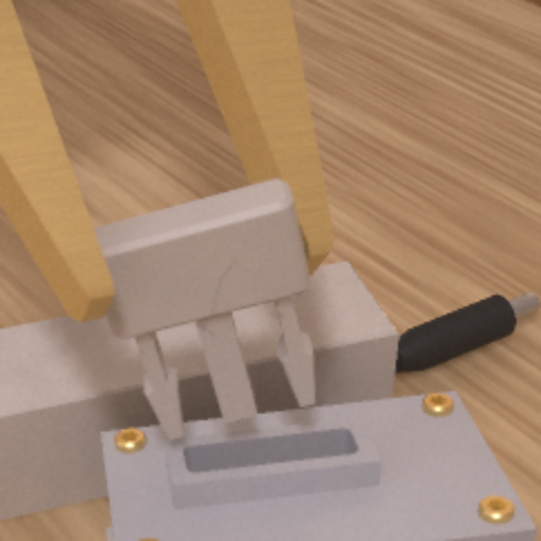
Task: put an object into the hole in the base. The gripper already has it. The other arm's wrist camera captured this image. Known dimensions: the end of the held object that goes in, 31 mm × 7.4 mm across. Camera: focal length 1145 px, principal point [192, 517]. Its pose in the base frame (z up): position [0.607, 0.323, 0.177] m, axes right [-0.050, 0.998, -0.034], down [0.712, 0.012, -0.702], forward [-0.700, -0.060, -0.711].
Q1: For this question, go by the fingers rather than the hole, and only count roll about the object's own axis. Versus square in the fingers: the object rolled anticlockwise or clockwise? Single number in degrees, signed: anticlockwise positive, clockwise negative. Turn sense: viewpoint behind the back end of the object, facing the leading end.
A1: -23

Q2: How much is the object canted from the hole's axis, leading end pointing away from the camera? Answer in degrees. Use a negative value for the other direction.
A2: +3

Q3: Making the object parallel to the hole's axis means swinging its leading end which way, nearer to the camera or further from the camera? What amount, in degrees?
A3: Nearer, 3°

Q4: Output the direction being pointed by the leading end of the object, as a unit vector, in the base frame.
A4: [0.05, 0.21, -0.98]

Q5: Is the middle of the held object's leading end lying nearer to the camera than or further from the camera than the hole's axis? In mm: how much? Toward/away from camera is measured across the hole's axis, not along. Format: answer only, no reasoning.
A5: Further, 3.8 mm

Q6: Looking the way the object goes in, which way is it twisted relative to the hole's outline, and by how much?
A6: Clockwise, 4°

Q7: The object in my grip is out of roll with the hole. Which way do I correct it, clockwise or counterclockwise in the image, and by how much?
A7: Counterclockwise, by 4°.

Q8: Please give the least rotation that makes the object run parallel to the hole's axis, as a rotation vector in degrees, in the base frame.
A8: [-11, -4, -1]

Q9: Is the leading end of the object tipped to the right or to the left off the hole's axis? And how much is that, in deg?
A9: Right, 11°

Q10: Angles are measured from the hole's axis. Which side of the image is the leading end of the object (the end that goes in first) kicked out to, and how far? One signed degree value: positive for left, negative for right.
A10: -11°

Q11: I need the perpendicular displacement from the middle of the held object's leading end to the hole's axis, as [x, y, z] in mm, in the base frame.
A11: [3.6, 5.6, 0.6]

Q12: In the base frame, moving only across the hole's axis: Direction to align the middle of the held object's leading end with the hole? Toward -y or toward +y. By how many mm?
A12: +y, 5.6 mm

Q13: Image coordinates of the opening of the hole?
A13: [270, 450]

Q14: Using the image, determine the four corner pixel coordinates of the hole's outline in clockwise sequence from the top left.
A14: [181, 447], [349, 427], [360, 453], [187, 473]

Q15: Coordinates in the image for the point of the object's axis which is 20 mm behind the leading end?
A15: [214, 320]

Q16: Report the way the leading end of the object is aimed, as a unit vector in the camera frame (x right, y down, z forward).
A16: [0.24, 0.73, 0.64]

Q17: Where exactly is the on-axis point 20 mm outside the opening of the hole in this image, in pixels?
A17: [269, 356]

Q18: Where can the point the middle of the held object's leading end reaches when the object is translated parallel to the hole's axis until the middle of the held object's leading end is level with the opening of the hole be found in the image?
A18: [240, 439]
